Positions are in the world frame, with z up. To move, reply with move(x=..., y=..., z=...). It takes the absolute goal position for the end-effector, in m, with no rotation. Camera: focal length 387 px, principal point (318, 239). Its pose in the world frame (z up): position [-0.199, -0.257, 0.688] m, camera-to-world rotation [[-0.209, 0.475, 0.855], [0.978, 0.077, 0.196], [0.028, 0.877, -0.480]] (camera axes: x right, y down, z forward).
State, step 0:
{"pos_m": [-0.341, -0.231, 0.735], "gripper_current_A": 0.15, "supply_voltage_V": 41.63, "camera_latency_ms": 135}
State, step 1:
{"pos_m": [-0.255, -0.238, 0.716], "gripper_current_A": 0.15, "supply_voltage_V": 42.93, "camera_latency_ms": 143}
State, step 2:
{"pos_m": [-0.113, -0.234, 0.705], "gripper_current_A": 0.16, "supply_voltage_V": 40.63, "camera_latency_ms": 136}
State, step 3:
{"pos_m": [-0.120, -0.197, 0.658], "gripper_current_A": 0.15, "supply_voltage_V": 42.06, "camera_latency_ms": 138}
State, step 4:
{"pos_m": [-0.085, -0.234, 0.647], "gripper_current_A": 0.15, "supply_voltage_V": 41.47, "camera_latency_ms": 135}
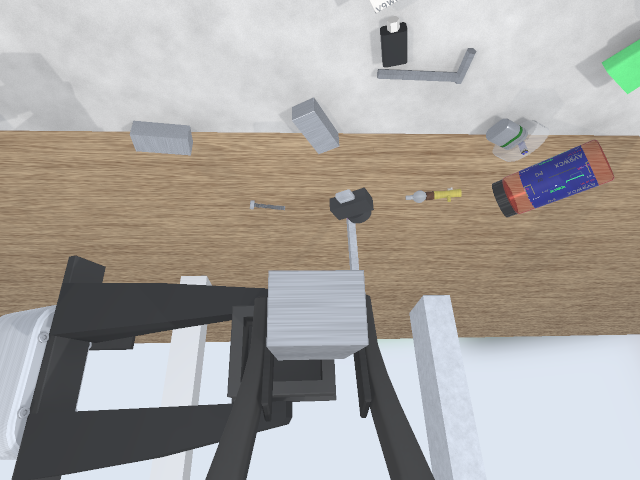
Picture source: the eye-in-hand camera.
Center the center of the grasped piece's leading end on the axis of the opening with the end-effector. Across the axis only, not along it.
move(x=-0.083, y=-0.244, z=0.651)
